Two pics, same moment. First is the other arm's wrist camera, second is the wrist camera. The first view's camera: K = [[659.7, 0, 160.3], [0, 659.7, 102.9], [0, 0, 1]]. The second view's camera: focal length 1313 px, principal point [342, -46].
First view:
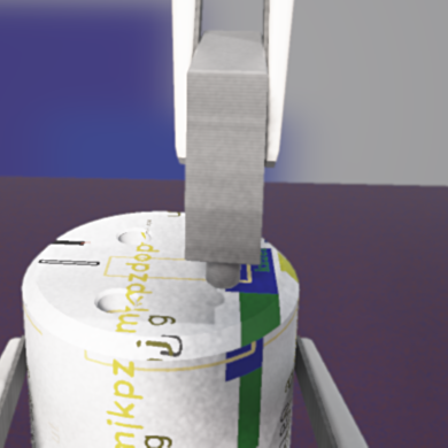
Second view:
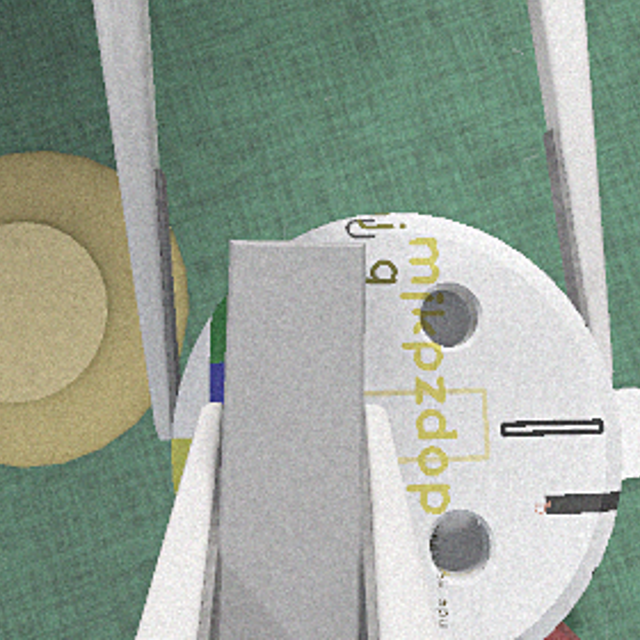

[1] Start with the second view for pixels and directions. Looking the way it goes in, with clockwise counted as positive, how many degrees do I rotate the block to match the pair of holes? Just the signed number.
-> -2.4
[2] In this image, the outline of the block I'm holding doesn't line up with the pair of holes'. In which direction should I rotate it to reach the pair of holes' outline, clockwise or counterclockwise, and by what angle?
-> Counterclockwise, 2.4°.
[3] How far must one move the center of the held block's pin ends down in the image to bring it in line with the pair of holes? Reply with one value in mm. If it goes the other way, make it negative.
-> -2
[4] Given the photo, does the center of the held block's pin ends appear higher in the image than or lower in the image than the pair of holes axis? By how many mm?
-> 2 mm lower
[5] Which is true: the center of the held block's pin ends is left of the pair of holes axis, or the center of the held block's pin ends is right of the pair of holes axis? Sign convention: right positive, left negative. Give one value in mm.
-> -18
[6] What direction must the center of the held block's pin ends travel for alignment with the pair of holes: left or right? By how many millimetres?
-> 18 mm right
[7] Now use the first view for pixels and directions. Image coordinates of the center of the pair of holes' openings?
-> [126, 265]
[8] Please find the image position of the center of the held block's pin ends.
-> [224, 248]
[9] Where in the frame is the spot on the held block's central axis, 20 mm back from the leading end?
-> [227, 144]
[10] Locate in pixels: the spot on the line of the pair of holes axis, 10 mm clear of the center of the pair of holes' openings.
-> [126, 215]
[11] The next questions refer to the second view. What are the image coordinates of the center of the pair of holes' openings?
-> [455, 429]
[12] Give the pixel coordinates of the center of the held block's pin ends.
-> [292, 454]
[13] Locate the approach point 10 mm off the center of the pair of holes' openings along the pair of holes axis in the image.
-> [466, 434]
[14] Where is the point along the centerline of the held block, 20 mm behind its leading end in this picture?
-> [292, 469]
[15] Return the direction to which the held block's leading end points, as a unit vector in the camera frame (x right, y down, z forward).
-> [-0.03, 0.30, 0.95]
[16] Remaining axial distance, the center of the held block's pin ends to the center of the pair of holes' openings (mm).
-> 3 mm
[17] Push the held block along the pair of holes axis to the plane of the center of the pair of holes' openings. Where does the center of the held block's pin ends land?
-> [293, 452]
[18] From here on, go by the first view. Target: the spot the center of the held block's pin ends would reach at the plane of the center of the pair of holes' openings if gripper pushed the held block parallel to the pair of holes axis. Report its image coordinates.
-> [224, 264]
